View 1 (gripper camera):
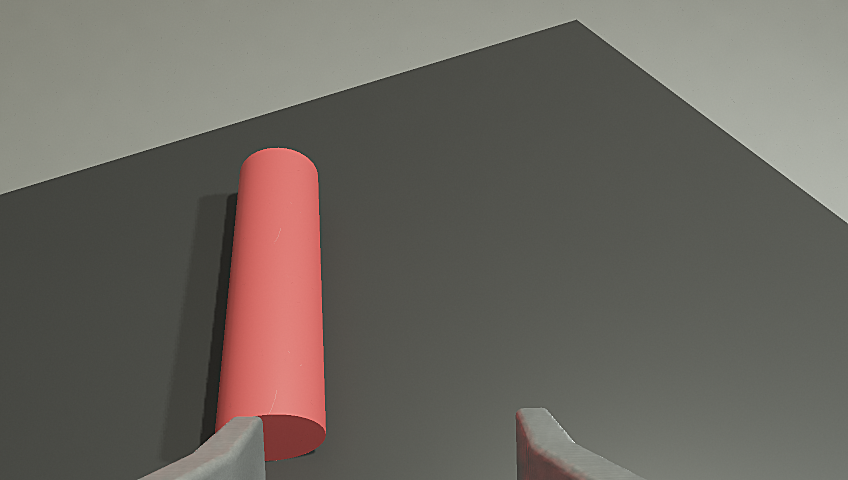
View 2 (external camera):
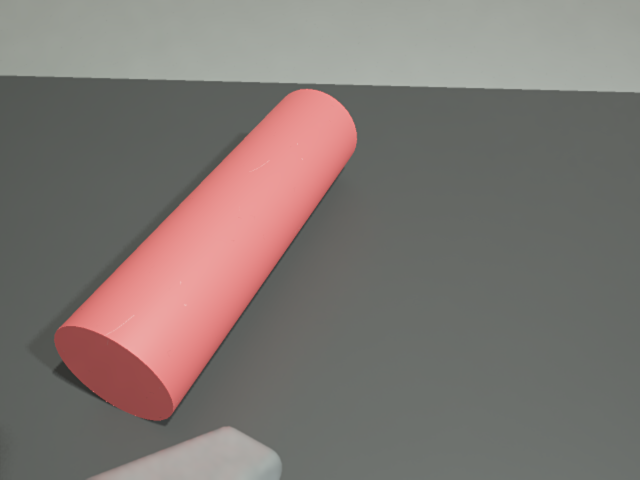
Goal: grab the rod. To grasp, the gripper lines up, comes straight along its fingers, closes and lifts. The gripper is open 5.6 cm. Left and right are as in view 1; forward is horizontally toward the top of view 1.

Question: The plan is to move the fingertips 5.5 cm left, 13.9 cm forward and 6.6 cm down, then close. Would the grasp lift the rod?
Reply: No.
